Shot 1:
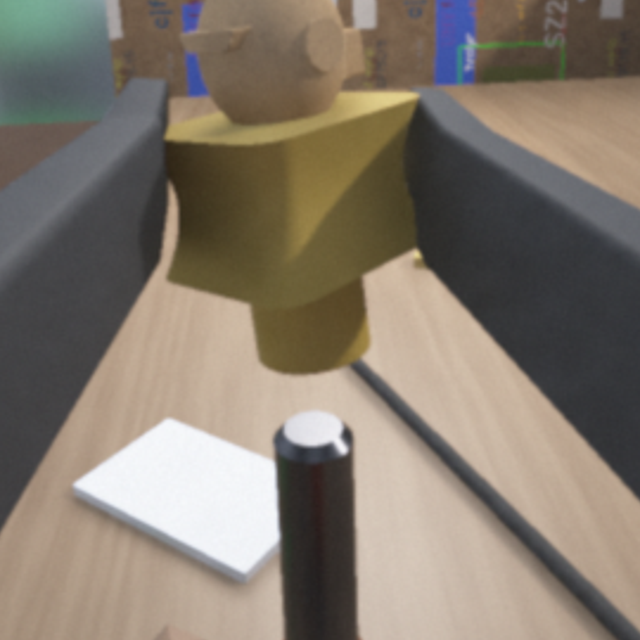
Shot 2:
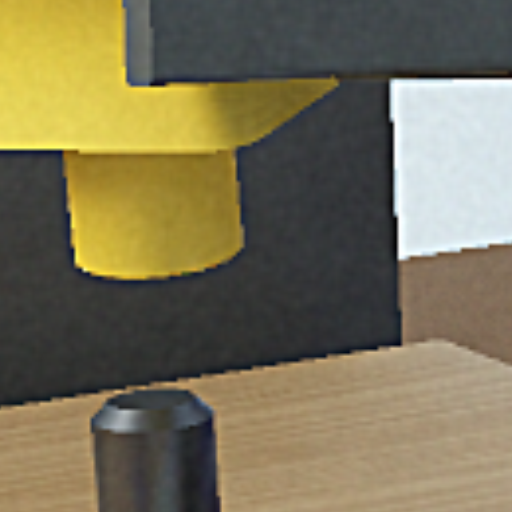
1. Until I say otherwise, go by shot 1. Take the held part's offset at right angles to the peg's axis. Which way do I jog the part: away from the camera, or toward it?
away
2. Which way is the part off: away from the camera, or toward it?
toward
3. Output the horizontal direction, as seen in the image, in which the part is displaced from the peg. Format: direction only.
right
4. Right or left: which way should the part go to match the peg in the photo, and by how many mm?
Left, 1 mm
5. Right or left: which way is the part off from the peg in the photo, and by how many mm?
Right, 1 mm
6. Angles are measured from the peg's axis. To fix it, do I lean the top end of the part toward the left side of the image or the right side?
Right side
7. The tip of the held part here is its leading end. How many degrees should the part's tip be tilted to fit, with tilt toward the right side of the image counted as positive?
-5.5°
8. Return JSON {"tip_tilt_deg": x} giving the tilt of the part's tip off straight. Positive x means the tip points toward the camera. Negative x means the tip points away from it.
{"tip_tilt_deg": 3.9}
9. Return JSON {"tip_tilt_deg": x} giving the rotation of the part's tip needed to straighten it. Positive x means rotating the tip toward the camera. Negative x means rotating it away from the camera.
{"tip_tilt_deg": -3.9}
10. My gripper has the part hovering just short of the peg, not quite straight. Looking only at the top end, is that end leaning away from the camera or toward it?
Away from the camera.
